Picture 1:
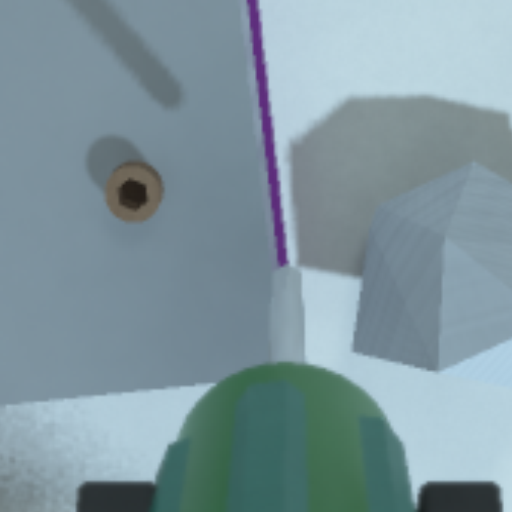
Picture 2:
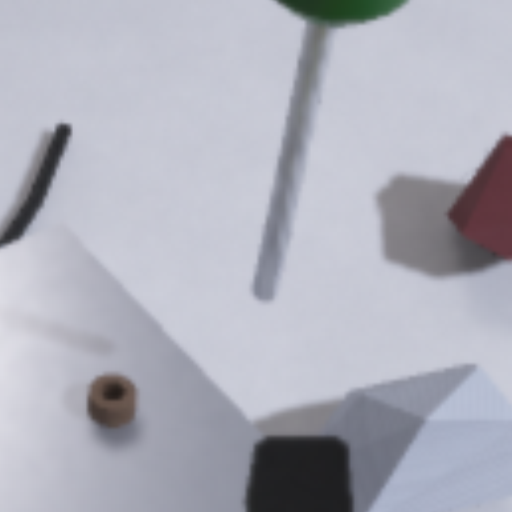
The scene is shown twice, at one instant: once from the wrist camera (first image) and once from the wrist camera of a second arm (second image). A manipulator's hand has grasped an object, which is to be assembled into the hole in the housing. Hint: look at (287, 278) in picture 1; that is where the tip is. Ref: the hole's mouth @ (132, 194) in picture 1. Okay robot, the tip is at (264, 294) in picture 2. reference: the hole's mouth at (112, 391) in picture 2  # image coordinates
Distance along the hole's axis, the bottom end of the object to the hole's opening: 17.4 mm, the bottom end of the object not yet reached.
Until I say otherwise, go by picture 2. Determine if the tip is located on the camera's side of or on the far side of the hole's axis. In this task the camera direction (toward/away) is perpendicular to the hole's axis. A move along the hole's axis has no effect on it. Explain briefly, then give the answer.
Picture 2: tip at (264, 294), hole at (112, 391)
Picture 1: tip at (287, 278), hole at (132, 194)
Let g be the gap along the axis, d the offset away from picture 2's camera, and s the offset to the right in picture 2
s ≈ 20.5 mm
In picture 2 it looks 15.2 mm out along the axis: 0.68 g + 0.73 d - 0.04 s = 15.2
In picture 1 it looks -1.1 mm out along the axis: 0.22 g - 0.97 d + 0.03 s = -1.1
Solving: g = 17.4 mm, d = 5.7 mm
Final answer: far side
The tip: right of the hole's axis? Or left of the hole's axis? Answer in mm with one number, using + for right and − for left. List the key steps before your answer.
Tip at (264, 294), hole at (112, 391)
Gap along the axis ≈ 17.4 mm
Pushed straight in, it lands at (251, 378)
Its miss has a component of 136.3 px right
Scale that way ≈ 6.66 px/mm
Offset = 136.3 / 6.66 = 20.5 mm
Final answer: +20.5
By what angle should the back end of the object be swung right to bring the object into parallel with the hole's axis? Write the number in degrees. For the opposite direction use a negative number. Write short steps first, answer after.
Tip at (264, 294)
30 mm back along its center line: (298, 131)
If it were straight, that would be at (290, 125)
The difference has a component of 8.9 px right
At about 7.76 px/mm, that's 8.9 / 7.76 = 1.1 mm
Its back end leans asin(1.1 / 30) = 2° that way, so its tip points left
Final answer: -2
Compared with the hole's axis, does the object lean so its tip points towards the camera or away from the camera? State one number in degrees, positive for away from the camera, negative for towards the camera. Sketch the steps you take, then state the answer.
If it were straight, the object would be seen about 47° from end-on
It's seen about 45° from end-on
Its back end leans 47 - 45 = 2° towards the camera, so its tip points away from the camera
Final answer: +2
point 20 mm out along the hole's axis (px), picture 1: (113, 228)
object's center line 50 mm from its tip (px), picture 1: (286, 447)
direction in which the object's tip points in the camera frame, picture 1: [0.00, -0.43, 0.90]
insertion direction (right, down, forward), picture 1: [0.01, -0.38, 0.92]
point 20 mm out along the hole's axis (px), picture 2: (118, 294)
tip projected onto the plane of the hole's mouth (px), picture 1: (289, 245)
